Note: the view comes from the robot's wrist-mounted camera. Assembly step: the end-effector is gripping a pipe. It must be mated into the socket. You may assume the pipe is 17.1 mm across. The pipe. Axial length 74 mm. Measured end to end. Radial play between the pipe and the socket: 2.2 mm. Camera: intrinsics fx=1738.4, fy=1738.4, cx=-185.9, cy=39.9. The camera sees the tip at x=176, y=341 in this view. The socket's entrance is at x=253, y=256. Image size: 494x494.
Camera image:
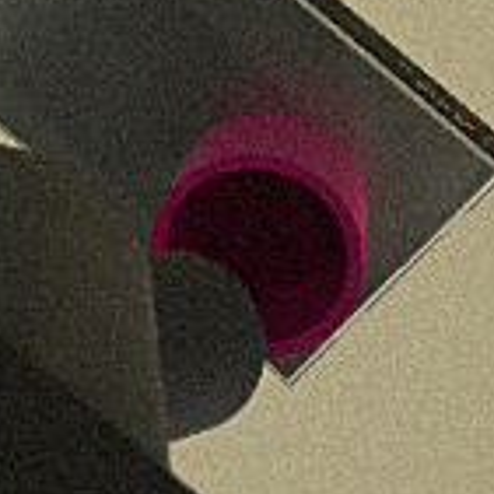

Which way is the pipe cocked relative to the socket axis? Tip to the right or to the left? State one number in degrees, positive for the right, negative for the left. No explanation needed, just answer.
+14
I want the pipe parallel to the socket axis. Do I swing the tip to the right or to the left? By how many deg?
left, 14°
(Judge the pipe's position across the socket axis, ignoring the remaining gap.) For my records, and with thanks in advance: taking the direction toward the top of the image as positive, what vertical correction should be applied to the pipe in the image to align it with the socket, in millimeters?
-3.5 mm
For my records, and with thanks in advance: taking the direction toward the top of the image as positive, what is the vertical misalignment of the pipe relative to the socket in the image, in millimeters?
+3.5 mm
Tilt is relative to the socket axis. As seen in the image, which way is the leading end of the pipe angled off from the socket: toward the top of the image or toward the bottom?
bottom
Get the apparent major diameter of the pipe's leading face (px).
185 px
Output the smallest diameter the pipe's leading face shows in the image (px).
170 px
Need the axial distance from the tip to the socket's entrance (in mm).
46.8 mm
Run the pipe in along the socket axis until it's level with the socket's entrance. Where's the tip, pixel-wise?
x=220, y=225
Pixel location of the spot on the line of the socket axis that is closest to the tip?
x=218, y=381
